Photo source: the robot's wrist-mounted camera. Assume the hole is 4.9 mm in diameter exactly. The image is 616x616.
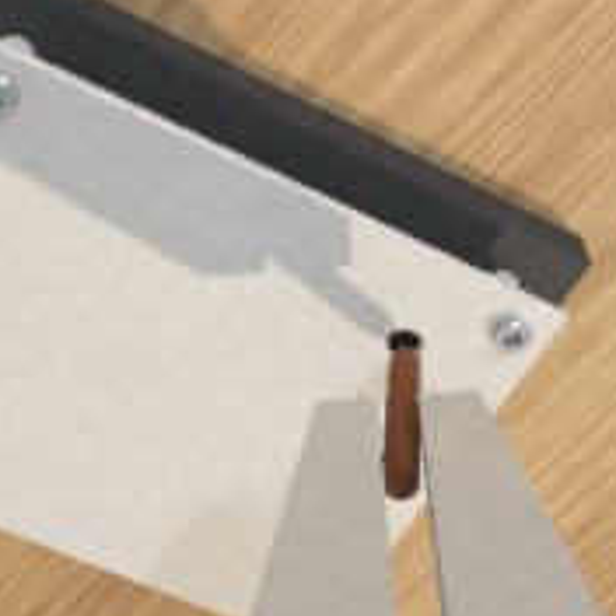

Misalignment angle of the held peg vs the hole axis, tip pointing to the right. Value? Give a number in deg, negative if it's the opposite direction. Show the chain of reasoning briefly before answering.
Tip at (405, 353)
20 mm back along its center line: (401, 444)
If it were straight, that would be at (417, 455)
The difference has a component of 14.5 px to the left
At about 8.48 px/mm, that's 14.5 / 8.48 = 1.7 mm
Its rear end leans asin(1.7 / 20) = 5° that way, so its tip points to the right
Answer: +5
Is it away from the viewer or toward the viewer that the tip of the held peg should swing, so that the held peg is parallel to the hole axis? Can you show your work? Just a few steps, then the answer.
If it were straight, the held peg would be seen about 37° from end-on
It's seen about 32° from end-on
Its rear end leans 37 - 32 = 5° toward the viewer, so its tip points away from the viewer
Answer: Toward
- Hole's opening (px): (404, 346)
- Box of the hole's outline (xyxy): [385, 331, 422, 361]
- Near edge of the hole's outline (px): (402, 331)
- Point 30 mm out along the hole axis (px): (423, 505)
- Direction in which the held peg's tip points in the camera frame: [0.07, -0.38, 0.92]
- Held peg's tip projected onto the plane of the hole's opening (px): (404, 345)
